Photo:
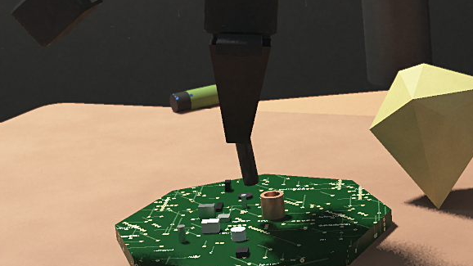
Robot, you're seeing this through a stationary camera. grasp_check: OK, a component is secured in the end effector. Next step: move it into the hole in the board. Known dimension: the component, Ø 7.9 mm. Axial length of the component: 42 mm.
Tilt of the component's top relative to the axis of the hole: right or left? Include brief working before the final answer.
Tip at [251, 182]
20 mm back along its center line: [244, 146]
If it were straight, that would be at [247, 143]
The difference has a component of 3.9 px left
At about 2.03 px/mm, that's 3.9 / 2.03 = 1.9 mm
Its top leans asin(1.9 / 20) = 5° that way, so its tip points right
Answer: left
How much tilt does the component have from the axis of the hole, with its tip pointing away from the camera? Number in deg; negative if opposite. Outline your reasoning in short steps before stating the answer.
Tip at [251, 182]
20 mm back along its center line: [244, 146]
If it were straight, that would be at [247, 143]
The difference has a component of 1.9 px towards the camera
At about 0.56 px/mm, that's 1.9 / 0.56 = 3.4 mm
Its top leans asin(3.4 / 20) = 10° that way, so its tip points away from the camera
Answer: 10
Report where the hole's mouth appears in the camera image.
[271, 194]
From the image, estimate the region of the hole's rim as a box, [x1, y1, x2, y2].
[263, 191, 279, 197]
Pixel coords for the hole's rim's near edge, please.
[272, 196]
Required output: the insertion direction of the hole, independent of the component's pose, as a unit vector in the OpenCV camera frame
[0.08, 0.98, 0.20]
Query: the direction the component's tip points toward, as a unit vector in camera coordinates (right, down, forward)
[0.16, 0.92, 0.36]
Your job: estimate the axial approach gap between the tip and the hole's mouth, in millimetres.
8.6
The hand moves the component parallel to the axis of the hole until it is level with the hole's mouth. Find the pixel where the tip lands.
[253, 198]
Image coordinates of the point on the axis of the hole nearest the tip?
[270, 177]
